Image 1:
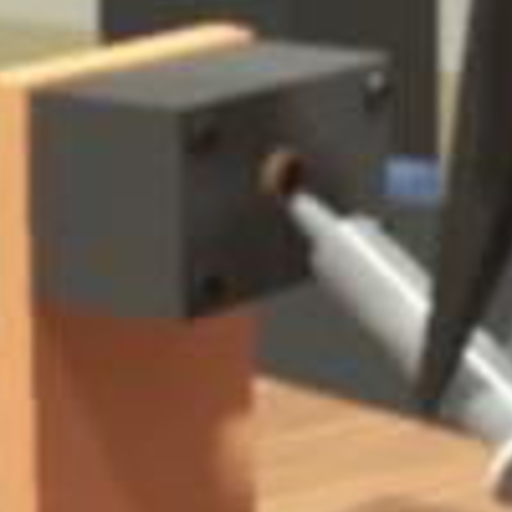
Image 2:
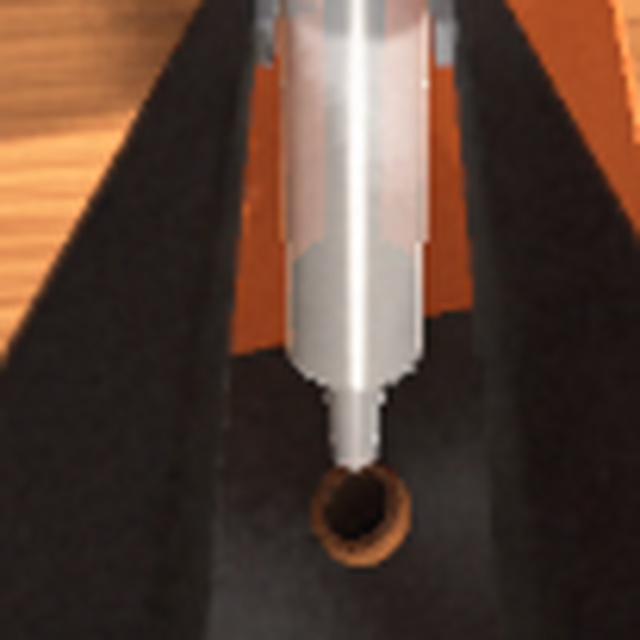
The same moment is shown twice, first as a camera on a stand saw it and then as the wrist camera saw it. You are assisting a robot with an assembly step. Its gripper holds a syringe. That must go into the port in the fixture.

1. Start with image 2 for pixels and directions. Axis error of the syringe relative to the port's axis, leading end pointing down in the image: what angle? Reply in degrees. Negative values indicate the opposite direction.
25
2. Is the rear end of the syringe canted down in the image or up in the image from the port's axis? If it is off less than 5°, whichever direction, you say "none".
Up
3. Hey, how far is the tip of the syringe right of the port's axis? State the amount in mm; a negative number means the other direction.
0.8
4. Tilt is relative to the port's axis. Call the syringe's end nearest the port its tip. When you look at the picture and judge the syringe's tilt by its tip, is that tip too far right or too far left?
The tip is too far left.
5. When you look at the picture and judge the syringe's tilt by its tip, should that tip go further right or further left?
The tip should go further right.
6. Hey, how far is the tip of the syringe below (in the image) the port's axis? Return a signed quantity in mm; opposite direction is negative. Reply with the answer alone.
-4.1
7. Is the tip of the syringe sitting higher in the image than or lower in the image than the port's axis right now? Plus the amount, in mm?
Higher, 4.1 mm
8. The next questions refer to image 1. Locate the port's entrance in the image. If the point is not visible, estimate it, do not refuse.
[291, 180]
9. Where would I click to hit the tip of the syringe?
[301, 207]
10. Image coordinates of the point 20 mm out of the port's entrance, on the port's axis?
[390, 193]
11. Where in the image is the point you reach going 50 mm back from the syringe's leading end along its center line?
[469, 376]
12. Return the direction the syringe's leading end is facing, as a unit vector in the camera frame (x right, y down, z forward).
[-0.57, -0.60, 0.56]
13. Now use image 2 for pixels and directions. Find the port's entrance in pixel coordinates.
[355, 505]
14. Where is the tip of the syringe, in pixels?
[354, 451]
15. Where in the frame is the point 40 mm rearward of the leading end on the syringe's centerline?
[354, 99]
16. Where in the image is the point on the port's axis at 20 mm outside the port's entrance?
[284, 423]
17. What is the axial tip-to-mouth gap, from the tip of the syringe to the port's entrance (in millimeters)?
2.8 mm
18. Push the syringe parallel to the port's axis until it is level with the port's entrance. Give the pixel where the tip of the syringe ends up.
[363, 462]
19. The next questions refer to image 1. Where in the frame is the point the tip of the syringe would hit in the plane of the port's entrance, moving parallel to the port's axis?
[288, 205]
